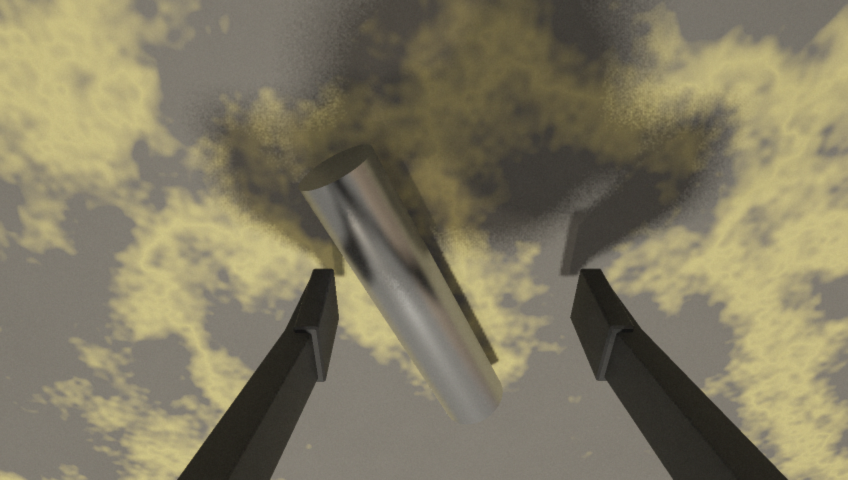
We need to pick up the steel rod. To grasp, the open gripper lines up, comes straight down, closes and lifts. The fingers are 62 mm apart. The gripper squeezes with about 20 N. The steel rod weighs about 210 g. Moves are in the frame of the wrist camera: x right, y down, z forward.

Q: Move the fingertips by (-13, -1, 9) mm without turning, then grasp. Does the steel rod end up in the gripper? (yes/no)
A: yes
